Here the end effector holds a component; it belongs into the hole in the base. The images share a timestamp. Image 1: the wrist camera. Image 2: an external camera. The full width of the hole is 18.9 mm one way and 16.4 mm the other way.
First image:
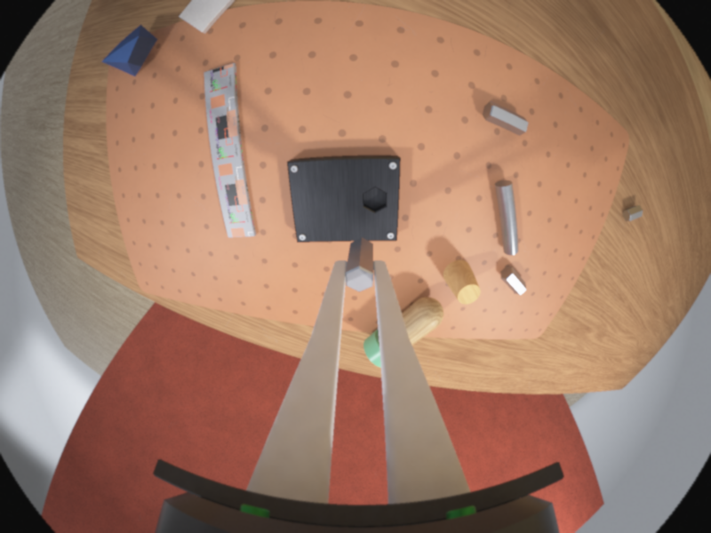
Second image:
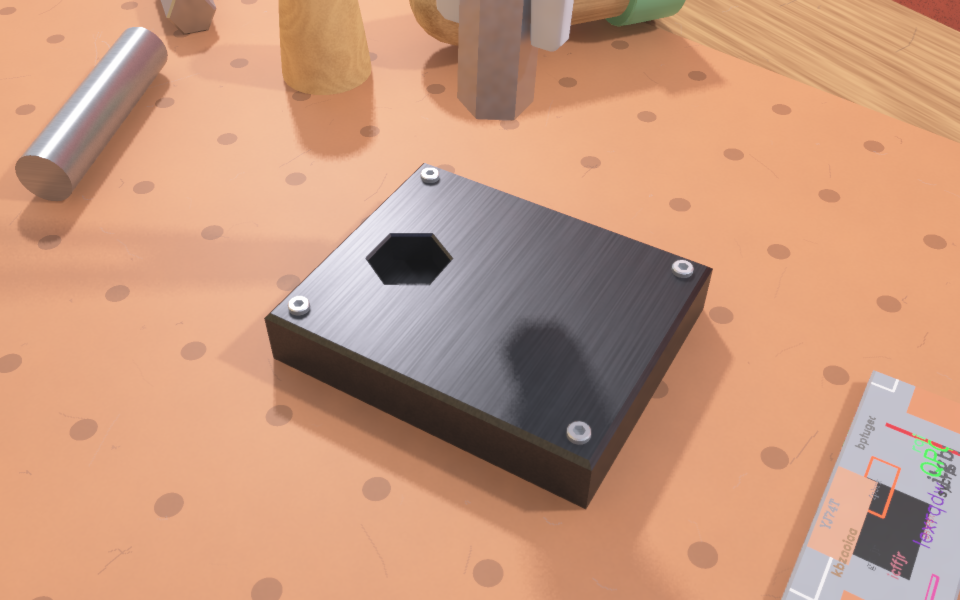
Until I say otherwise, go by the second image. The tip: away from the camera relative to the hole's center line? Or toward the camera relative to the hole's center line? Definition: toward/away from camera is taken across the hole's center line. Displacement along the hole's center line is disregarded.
away
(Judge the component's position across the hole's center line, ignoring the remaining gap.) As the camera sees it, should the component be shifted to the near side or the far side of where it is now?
the near side
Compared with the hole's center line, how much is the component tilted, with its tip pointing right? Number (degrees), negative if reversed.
-2
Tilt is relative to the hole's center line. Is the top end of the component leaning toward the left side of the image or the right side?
Right side
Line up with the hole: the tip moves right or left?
left
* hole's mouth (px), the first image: (375, 200)
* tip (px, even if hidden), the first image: (361, 248)
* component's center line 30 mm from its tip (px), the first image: (359, 275)
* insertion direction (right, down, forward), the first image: [0.02, -0.53, 0.85]
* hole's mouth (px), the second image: (409, 258)
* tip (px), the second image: (495, 102)
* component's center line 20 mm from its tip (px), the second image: (500, 17)
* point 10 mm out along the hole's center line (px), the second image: (406, 225)
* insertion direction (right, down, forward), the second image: [0.00, 0.70, 0.71]
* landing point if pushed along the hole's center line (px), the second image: (493, 220)
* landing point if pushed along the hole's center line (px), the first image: (361, 227)
